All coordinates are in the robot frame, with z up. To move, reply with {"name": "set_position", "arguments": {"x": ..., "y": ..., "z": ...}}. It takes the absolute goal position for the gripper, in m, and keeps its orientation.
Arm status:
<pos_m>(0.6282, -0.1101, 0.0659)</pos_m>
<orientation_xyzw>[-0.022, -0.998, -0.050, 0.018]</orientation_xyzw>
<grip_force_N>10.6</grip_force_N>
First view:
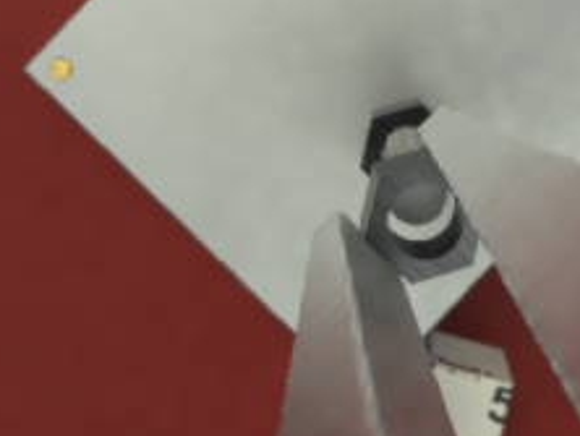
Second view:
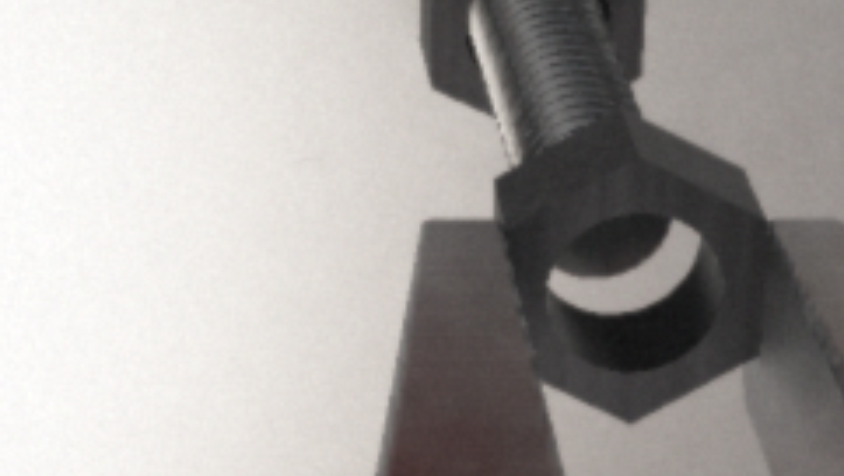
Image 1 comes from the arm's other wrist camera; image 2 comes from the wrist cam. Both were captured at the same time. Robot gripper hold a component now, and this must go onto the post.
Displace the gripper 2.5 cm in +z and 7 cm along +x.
{"name": "set_position", "arguments": {"x": 0.6982, "y": -0.1101, "z": 0.0909}}
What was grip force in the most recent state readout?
10.6 N
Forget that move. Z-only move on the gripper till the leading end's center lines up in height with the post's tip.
{"name": "set_position", "arguments": {"x": 0.6282, "y": -0.1101, "z": 0.0624}}
